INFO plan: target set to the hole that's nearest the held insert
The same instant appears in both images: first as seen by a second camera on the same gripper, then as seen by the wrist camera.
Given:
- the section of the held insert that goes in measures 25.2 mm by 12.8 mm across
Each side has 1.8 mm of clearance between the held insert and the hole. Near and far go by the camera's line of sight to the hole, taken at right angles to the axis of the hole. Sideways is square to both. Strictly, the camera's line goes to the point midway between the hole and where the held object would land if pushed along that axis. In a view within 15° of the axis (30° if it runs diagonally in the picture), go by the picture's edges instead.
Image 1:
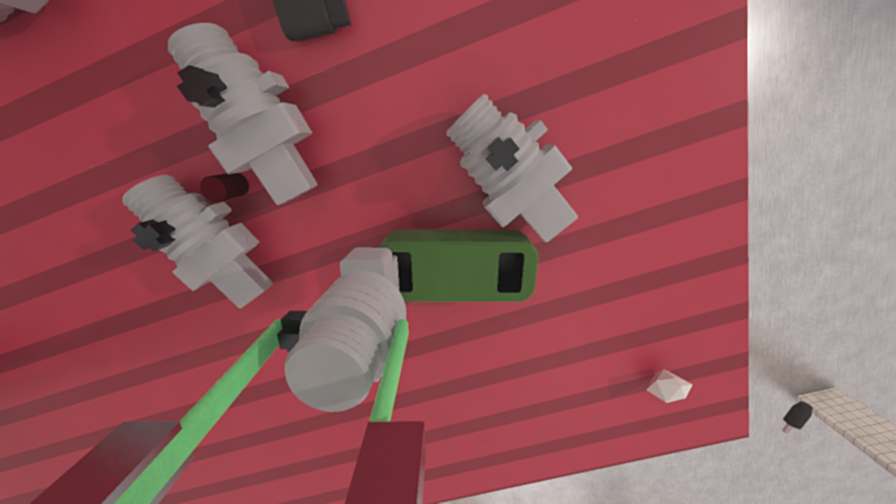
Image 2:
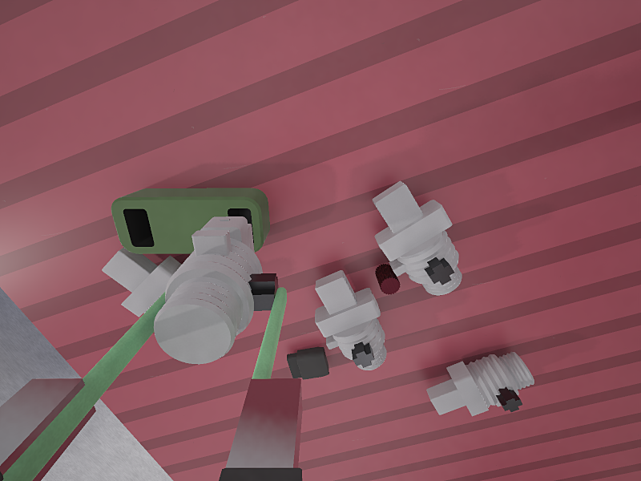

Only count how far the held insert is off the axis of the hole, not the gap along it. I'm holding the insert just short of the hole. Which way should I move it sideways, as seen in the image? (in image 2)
Left.
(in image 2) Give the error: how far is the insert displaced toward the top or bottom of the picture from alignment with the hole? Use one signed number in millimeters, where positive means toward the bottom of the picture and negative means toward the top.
+4 mm
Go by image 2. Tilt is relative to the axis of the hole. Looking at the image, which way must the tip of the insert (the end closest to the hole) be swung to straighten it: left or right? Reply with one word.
right
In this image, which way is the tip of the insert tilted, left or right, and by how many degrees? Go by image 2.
Left, 2 degrees
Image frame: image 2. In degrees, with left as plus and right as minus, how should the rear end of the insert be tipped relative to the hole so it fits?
+2°
